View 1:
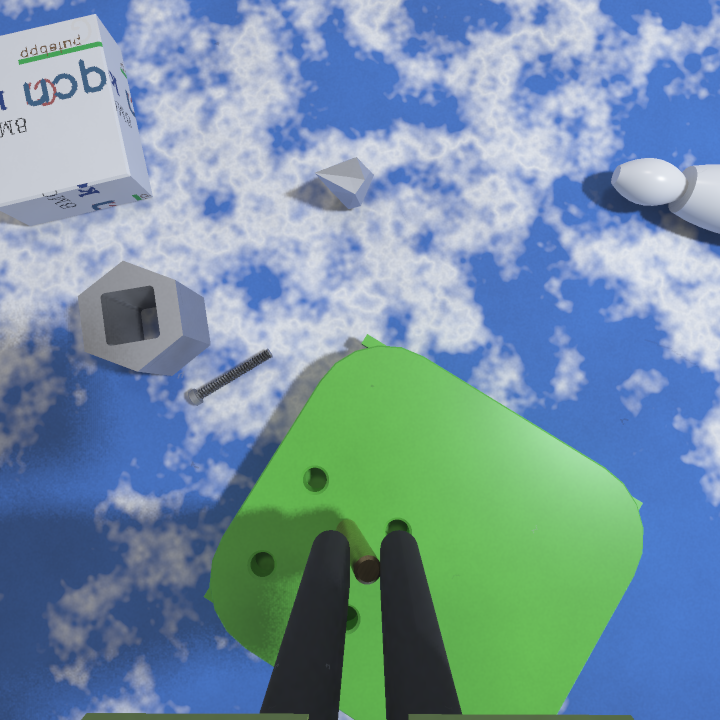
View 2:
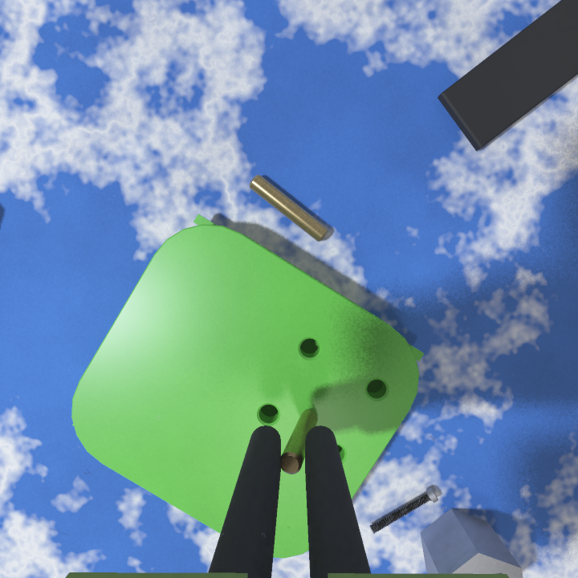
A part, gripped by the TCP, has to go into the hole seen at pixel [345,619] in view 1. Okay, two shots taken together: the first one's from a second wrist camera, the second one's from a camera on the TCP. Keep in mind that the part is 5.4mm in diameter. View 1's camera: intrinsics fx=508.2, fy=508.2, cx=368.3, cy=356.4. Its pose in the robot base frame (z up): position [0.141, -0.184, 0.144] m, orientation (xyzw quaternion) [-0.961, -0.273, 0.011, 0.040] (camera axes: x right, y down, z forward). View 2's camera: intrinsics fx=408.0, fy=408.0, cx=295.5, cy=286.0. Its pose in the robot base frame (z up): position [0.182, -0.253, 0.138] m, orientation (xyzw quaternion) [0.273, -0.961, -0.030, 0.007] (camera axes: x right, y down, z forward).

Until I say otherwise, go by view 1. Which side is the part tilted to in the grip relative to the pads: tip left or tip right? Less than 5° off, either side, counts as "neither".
Left
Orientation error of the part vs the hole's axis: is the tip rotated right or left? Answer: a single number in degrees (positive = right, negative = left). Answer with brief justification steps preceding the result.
Tip at [346, 529]
20 mm back along its center line: [360, 555]
If it were straight, that would be at [342, 554]
The difference has a component of 17.5 px right
At about 4.84 px/mm, that's 17.5 / 4.84 = 3.6 mm
Its tail end leans asin(3.6 / 20) = 10° that way, so its tip points left
Answer: -10
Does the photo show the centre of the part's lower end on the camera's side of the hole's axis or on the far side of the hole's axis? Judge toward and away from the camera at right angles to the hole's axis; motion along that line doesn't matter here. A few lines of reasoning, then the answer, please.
View 1: tip at [346, 529], hole at [345, 619]
View 2: tip at [309, 417], hole at [310, 348]
Let g be the gap along the axis, d the offset away from view 1's camera, and s the offset to the right in view 1
s ≈ -2.5 mm
In view 1 it looks -19.4 mm out along the axis: 0.38 g + 0.92 d + 0.02 s = -19.4
In view 2 it looks 20.7 mm out along the axis: 0.21 g - 0.94 d - 0.26 s = 20.7
Solving: g = 0.5 mm, d = -21.2 mm
Answer: Camera's side
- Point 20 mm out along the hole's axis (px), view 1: [341, 661]
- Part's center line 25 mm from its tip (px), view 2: [293, 455]
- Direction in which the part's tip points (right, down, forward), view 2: [0.18, -0.05, 0.98]
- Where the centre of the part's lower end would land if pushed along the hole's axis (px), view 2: [309, 417]
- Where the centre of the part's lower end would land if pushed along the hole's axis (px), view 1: [346, 529]
